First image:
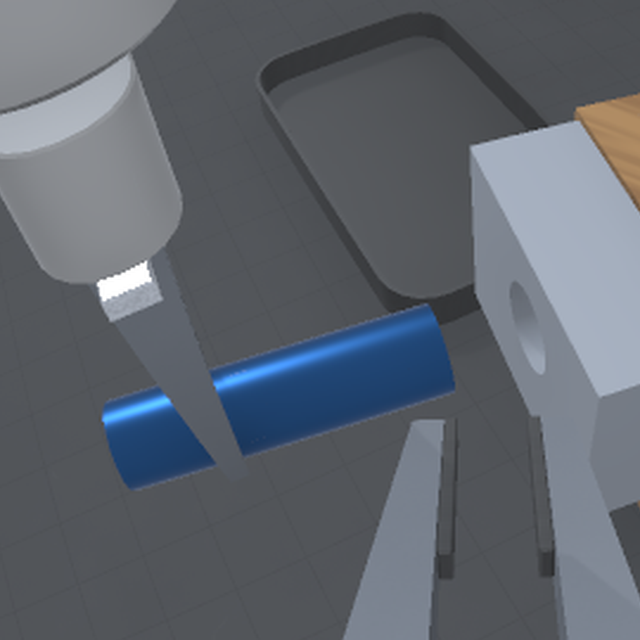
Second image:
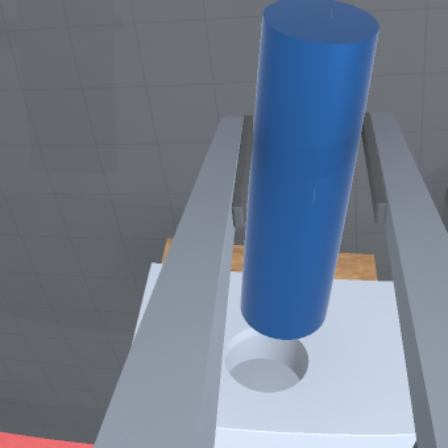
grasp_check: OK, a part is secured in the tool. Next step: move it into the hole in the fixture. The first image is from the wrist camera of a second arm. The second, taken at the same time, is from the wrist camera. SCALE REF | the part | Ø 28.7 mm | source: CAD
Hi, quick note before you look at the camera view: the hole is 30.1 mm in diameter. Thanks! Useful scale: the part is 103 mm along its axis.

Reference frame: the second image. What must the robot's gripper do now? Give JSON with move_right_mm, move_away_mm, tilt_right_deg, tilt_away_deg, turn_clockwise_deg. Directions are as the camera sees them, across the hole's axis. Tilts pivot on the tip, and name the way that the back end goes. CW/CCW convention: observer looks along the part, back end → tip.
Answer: {"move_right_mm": -3.6, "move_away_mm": -2.8, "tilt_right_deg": 0, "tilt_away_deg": -1, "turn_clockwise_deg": 0}
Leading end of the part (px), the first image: (440, 348)
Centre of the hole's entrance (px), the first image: (527, 327)
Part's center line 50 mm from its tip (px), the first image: (283, 396)
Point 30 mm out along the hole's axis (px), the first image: (434, 355)
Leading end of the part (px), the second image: (283, 306)
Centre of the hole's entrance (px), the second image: (266, 358)
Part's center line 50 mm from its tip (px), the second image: (299, 191)
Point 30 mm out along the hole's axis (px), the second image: (272, 306)
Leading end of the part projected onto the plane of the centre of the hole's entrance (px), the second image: (277, 353)
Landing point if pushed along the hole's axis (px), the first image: (522, 323)
